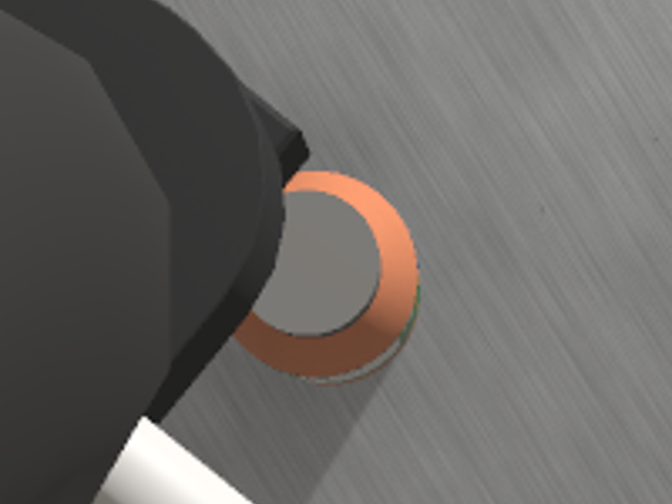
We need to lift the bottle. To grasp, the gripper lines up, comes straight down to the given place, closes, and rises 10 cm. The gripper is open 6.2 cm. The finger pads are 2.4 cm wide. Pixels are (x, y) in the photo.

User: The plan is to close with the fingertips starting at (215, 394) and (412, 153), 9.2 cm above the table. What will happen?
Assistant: It's held firmly, and lifts cleanly.
